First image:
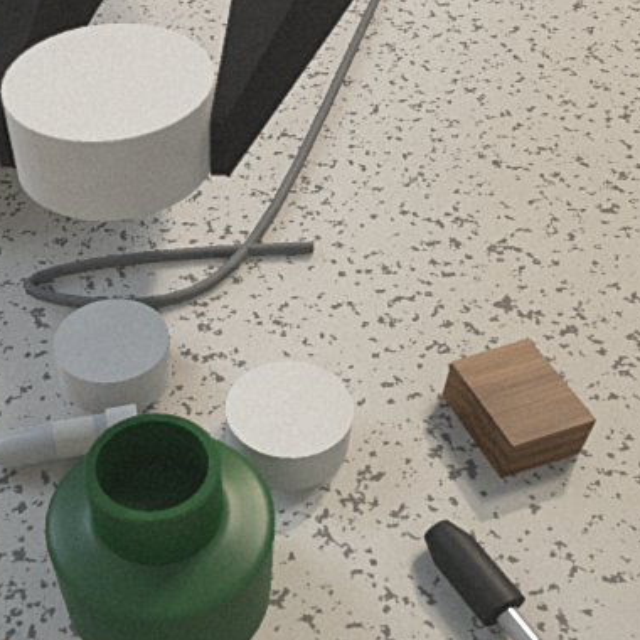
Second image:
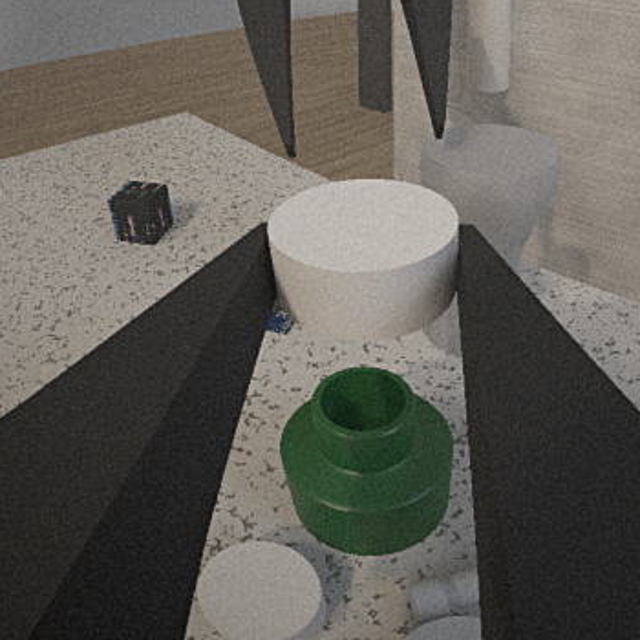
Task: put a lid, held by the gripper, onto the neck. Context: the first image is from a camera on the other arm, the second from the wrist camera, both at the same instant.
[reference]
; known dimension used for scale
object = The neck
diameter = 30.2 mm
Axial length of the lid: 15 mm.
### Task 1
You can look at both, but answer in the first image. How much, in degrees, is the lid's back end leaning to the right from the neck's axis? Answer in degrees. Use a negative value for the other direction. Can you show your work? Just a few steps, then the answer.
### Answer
Bottom at (115, 159)
10 mm back along its center line: (110, 106)
If it were straight, that would be at (109, 106)
The difference has a component of 1.1 px to the right
At about 5.94 px/mm, that's 1.1 / 5.94 = 0.2 mm
Its back end leans asin(0.2 / 10) = 1° that way, so its bottom points to the left
Final answer: 1
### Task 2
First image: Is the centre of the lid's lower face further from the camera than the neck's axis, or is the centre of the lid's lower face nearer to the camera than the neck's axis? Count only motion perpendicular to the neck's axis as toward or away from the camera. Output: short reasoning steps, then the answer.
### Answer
The first image: bottom at (115, 159), neck at (151, 464)
The second image: bottom at (366, 284), neck at (362, 399)
Let g be the gap along the axis, d the offset away from the first image's camera, and s the offset to the right in the first image
s ≈ 0.6 mm
In the first image it looks 54.6 mm out along the axis: 0.61 g + 0.79 d = 54.6
In the second image it looks 22.7 mm out along the axis: 0.67 g - 0.73 d - 0.09 s = 22.7
Solving: g = 59.3 mm, d = 23.3 mm
Final answer: Further
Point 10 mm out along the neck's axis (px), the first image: (148, 435)
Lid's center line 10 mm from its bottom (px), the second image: (364, 241)
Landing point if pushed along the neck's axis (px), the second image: (377, 461)
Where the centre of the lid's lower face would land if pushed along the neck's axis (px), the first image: (144, 384)
